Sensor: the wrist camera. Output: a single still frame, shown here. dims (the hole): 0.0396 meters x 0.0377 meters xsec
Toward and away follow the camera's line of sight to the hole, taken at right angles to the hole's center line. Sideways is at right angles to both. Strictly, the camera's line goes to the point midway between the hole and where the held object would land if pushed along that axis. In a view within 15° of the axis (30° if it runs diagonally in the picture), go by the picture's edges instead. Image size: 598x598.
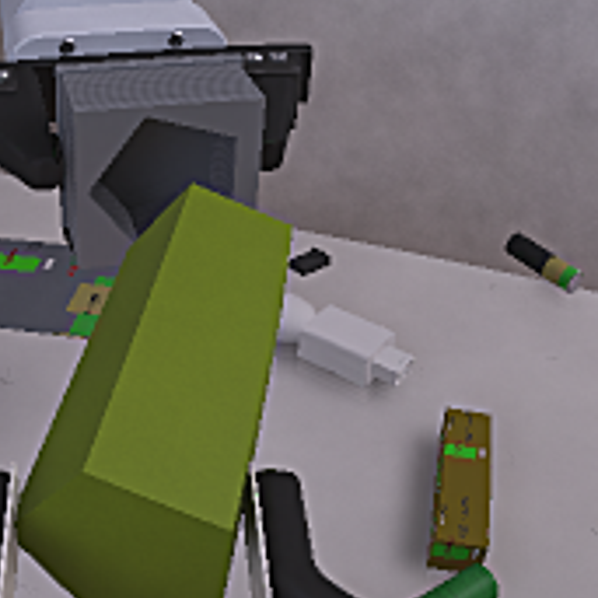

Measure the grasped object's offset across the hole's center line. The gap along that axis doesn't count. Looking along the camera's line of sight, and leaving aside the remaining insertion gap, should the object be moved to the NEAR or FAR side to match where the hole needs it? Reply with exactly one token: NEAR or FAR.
FAR

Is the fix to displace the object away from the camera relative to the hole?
Yes

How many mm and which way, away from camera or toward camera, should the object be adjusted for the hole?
7.1 mm away from the camera.

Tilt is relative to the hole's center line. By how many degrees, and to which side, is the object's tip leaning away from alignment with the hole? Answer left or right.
23 degrees, right

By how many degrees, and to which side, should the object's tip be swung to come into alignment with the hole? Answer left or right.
23 degrees, left

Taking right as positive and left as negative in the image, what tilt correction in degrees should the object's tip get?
-23°
